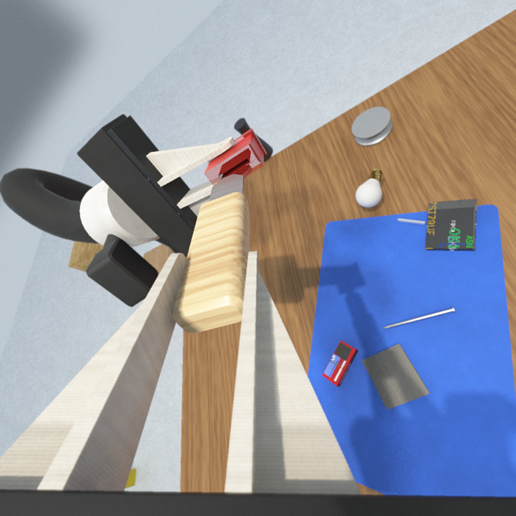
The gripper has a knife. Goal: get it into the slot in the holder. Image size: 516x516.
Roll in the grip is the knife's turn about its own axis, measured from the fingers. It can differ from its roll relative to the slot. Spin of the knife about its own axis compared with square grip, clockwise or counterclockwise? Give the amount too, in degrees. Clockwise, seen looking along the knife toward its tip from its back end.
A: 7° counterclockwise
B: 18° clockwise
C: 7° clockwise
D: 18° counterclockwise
D
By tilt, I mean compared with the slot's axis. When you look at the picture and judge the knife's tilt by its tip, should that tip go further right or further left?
The tip should go further right.
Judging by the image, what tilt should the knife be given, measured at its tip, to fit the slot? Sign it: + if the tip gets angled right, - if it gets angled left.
3°
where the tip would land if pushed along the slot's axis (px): (229, 174)
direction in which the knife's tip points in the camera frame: [-0.02, -0.65, 0.76]
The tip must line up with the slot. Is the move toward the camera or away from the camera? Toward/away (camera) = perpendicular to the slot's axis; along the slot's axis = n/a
toward
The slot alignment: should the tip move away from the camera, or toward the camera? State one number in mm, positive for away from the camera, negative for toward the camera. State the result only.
-3.6
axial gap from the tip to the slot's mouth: 2.8 mm
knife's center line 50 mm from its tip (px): (222, 223)
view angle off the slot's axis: 20°
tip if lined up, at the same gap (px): (233, 171)
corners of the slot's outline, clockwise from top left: (217, 176), (247, 158), (249, 162), (220, 180)
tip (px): (228, 176)
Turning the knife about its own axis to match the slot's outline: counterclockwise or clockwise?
counterclockwise
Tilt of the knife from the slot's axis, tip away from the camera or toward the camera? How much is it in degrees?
toward, 2°
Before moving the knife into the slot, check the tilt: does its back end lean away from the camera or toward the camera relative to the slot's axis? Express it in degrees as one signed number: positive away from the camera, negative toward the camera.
2
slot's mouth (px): (233, 169)
